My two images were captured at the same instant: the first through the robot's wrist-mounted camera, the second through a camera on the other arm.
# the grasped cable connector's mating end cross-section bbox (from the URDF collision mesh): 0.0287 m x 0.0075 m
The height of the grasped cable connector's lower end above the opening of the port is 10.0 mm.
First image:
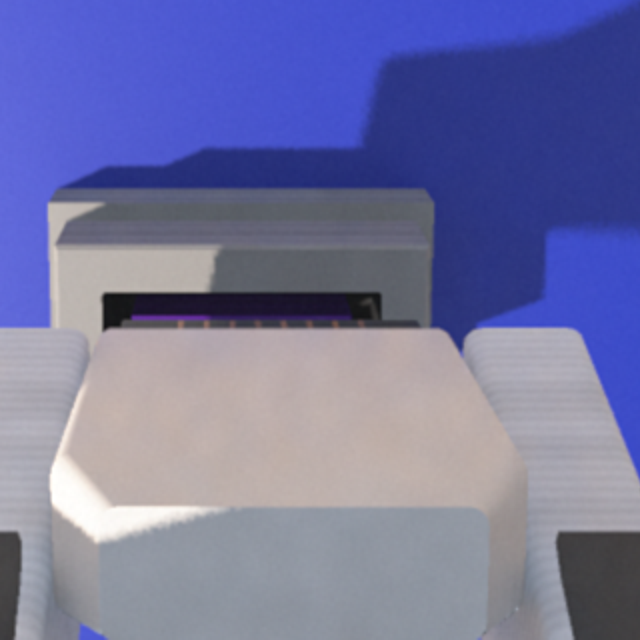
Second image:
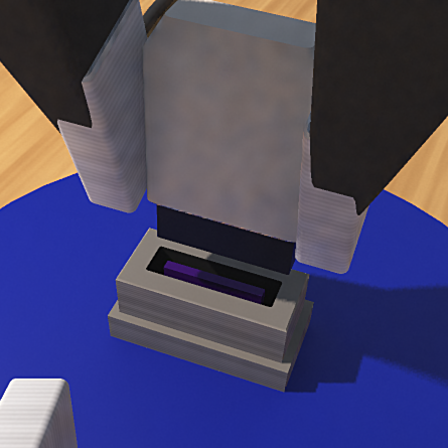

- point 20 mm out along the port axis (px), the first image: [244, 398]
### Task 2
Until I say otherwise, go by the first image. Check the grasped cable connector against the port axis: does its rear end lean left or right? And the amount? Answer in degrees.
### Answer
right, 0.2°
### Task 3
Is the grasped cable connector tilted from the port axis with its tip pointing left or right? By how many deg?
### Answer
left, 0.2°
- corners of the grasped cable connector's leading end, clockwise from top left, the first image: [122, 319], [418, 319], [417, 394], [122, 394]
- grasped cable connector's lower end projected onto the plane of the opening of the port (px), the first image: [267, 325]
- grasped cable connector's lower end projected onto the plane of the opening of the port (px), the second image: [225, 277]
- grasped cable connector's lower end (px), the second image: [227, 245]
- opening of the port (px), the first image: [241, 328]
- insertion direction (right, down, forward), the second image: [-0.05, 0.66, 0.75]
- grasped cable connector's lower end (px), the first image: [270, 357]
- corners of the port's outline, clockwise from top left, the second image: [160, 245], [282, 281], [271, 307], [145, 269]
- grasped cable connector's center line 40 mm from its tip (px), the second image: [241, 65]
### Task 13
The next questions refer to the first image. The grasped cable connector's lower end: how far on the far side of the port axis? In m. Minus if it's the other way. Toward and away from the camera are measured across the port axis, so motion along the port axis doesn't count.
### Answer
-0.0002
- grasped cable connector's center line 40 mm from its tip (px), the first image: [288, 525]
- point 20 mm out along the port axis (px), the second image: [216, 207]
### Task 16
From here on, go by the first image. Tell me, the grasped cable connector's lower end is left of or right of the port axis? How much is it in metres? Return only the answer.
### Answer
right, 0.0027 m
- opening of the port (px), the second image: [213, 275]
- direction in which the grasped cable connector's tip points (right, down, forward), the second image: [-0.07, 0.69, 0.72]
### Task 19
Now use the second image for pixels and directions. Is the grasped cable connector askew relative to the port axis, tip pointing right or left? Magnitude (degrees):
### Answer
left, 0.9°
